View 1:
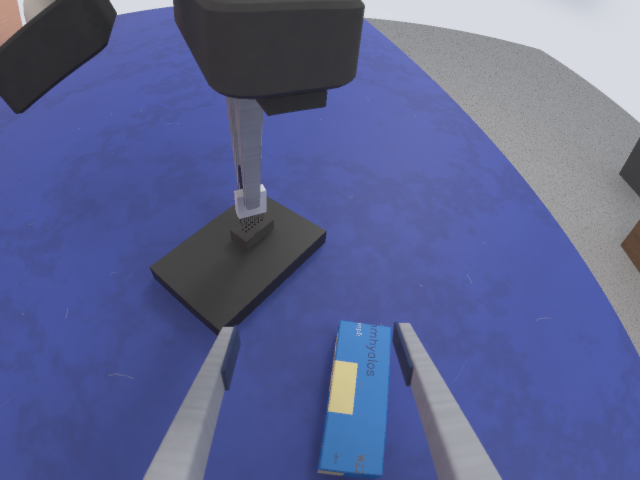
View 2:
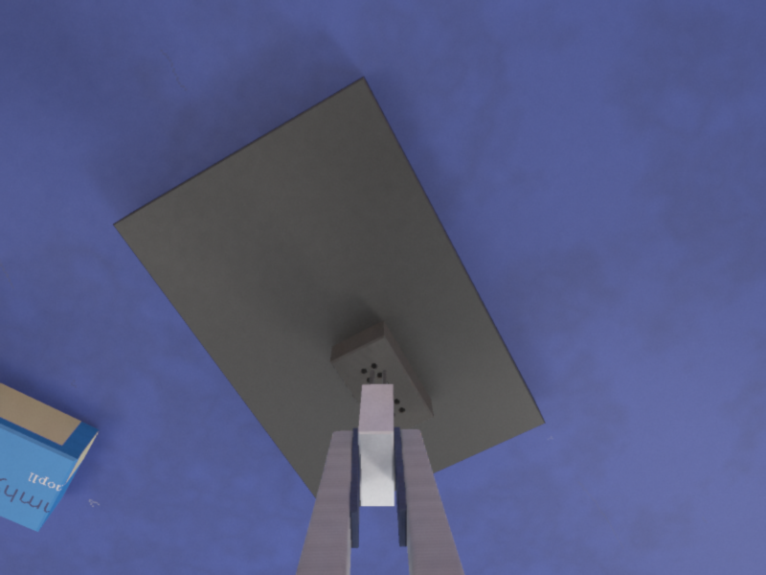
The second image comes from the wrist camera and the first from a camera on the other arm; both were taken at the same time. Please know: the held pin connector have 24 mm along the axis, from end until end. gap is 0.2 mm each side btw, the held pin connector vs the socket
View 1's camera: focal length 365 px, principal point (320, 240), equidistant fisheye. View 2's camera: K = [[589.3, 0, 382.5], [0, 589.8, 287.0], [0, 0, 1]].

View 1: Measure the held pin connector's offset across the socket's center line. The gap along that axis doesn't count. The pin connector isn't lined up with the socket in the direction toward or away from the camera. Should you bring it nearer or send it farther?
Farther
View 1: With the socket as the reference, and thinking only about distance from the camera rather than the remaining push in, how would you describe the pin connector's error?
Closer to the camera than the target
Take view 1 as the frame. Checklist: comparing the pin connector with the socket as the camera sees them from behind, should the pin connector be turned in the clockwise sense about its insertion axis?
No
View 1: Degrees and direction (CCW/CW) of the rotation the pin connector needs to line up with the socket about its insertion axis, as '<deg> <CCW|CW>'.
28.0 CCW
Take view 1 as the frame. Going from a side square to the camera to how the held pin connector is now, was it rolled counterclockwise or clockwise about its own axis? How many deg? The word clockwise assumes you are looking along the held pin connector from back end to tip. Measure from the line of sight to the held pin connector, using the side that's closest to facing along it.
counterclockwise, 15.3°
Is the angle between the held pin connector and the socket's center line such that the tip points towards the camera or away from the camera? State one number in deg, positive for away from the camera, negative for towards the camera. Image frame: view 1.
1.3
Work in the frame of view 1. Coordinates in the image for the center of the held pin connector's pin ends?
(251, 221)
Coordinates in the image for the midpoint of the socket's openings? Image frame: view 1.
(252, 224)
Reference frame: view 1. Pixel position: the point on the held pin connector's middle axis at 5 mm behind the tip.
(251, 215)
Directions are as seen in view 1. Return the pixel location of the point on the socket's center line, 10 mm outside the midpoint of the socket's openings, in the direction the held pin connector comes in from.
(251, 212)
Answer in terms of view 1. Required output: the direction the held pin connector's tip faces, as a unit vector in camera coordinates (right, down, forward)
[-0.09, 0.66, 0.74]
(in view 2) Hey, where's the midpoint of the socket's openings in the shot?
(383, 391)
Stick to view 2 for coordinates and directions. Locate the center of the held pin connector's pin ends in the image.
(379, 398)
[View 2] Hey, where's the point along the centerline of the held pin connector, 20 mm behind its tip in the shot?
(377, 457)
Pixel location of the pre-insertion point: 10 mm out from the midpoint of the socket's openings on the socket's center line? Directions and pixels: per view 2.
(383, 416)
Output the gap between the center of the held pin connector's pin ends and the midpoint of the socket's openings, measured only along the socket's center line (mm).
3 mm
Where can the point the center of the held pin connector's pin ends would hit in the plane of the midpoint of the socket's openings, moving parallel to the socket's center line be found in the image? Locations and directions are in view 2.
(378, 390)
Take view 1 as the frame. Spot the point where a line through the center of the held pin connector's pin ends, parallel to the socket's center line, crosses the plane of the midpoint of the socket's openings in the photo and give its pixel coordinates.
(252, 225)
